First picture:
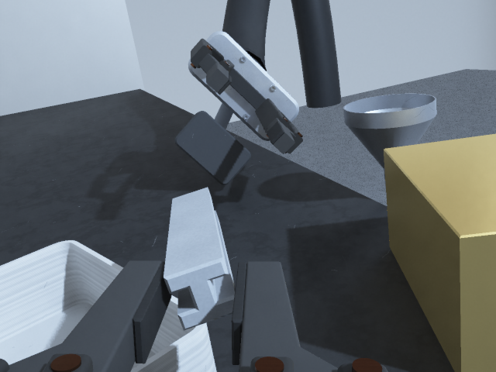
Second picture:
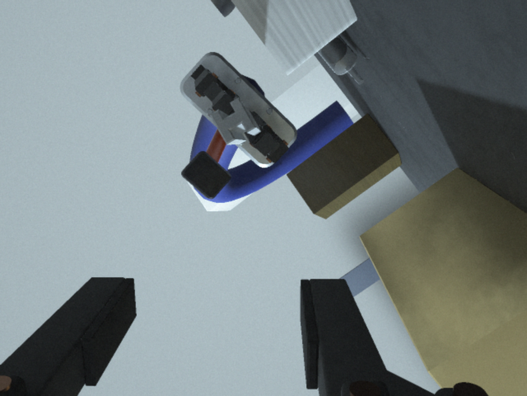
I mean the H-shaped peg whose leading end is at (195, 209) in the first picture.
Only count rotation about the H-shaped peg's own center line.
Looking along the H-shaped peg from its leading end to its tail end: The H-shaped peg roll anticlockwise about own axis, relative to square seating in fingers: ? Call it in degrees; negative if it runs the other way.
-17
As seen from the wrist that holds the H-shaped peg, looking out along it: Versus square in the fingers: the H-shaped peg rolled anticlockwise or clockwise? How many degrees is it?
anticlockwise, 17°
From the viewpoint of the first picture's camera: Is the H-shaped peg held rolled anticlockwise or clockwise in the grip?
anticlockwise
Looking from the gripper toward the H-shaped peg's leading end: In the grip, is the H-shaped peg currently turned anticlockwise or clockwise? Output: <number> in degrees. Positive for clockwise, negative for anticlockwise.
-17
